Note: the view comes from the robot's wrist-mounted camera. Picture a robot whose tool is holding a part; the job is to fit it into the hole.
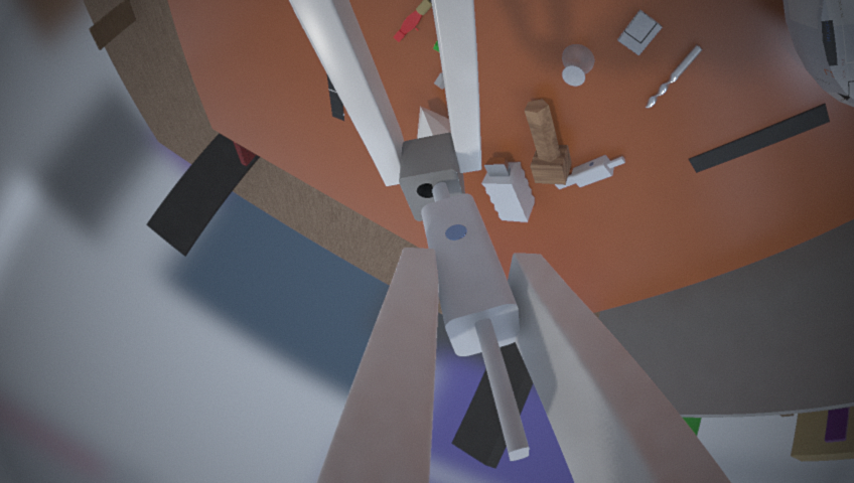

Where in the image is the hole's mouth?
[427, 190]

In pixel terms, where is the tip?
[441, 189]

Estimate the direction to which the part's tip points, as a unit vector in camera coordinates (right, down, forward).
[-0.14, -0.66, 0.74]

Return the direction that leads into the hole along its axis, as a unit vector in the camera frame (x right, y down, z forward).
[0.01, -0.81, 0.59]

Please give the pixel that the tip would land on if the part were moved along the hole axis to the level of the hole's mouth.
[441, 187]

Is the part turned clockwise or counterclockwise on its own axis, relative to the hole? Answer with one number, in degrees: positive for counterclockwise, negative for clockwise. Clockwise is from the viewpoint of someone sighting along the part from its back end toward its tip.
0

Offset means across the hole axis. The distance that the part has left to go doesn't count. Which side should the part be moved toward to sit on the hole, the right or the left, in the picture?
left

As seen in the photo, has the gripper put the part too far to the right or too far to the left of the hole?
It has put it too far to the right.

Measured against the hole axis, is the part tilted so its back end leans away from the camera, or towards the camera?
towards

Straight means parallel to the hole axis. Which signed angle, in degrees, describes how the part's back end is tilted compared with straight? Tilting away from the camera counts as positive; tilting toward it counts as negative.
-12°

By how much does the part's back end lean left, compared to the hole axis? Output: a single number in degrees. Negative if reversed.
-9

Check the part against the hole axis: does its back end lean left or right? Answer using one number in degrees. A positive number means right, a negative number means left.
+9

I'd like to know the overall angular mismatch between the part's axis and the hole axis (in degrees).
15°
